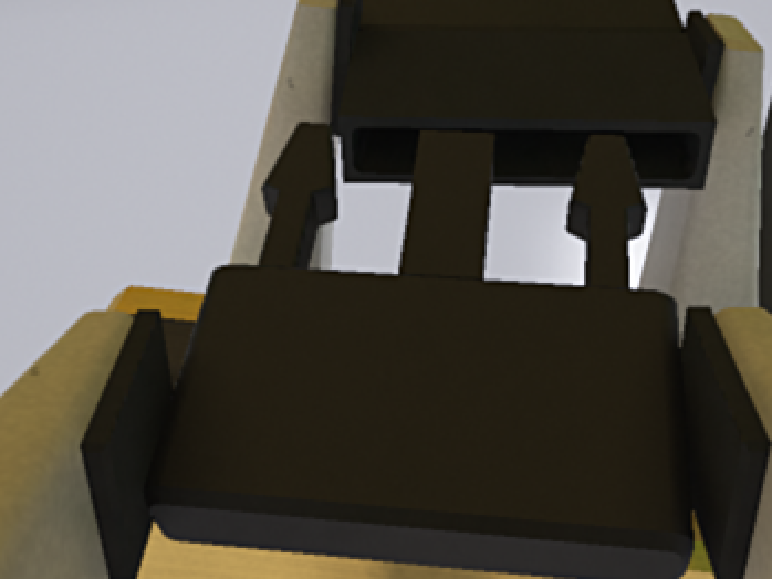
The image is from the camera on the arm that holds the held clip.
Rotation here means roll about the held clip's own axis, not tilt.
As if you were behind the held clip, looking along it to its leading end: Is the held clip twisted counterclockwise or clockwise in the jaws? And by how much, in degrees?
1.9 degrees counterclockwise
